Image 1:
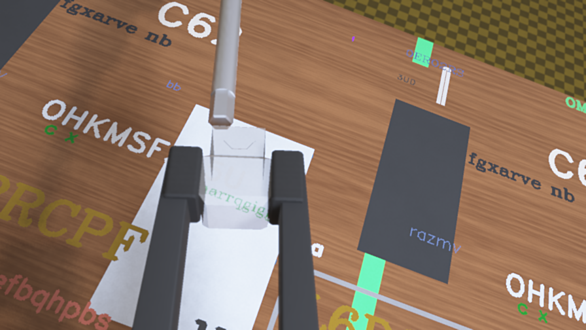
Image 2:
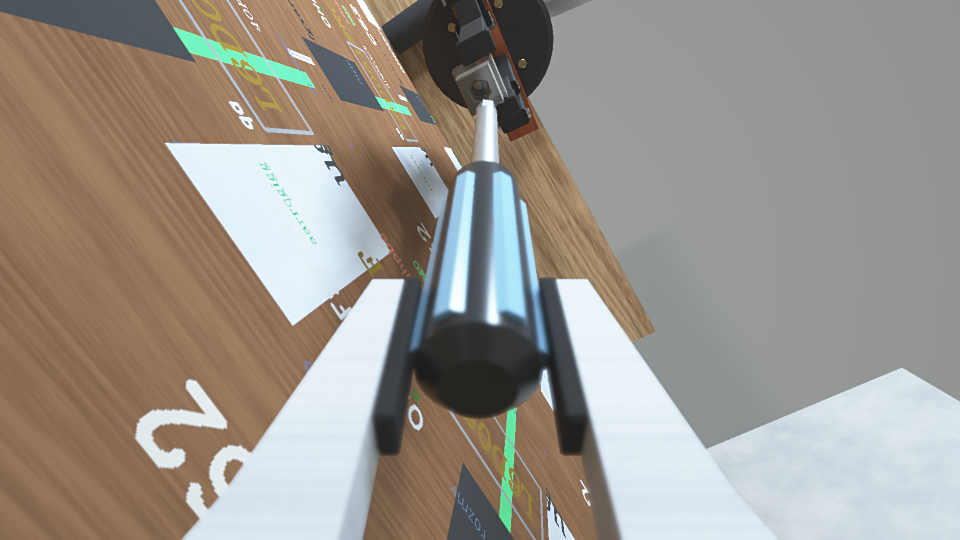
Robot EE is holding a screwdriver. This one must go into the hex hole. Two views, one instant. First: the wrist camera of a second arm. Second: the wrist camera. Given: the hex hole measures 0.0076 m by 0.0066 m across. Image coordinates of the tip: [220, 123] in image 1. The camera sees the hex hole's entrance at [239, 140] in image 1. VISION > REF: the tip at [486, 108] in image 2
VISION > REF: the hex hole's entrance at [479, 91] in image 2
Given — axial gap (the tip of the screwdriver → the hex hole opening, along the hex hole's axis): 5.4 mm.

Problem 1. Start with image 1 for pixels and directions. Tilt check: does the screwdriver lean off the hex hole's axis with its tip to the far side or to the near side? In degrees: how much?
1° to the near side
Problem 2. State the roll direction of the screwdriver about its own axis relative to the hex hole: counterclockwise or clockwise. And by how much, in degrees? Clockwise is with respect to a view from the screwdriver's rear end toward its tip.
3° clockwise
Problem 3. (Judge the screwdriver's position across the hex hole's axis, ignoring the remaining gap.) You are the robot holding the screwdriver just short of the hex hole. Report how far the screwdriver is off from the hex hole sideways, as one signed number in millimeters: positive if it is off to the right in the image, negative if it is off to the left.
-5 mm
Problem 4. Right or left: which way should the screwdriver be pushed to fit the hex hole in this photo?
It should be pushed to the right.
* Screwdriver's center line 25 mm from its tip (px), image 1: [225, 60]
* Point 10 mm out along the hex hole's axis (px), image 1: [240, 112]
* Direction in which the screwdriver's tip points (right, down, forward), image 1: [0.02, 0.82, -0.57]
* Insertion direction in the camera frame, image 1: [0.02, 0.83, -0.56]
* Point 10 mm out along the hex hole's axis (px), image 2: [479, 97]
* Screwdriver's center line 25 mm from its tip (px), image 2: [486, 128]
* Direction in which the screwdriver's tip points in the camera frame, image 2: [0.02, -0.53, 0.85]
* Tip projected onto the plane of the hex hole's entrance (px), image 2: [486, 105]
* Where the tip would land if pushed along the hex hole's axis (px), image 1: [219, 139]
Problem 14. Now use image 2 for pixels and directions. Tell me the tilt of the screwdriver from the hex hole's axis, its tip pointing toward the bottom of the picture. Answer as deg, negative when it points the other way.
0
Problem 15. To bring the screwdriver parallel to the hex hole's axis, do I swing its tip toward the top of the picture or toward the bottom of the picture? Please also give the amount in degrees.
0°
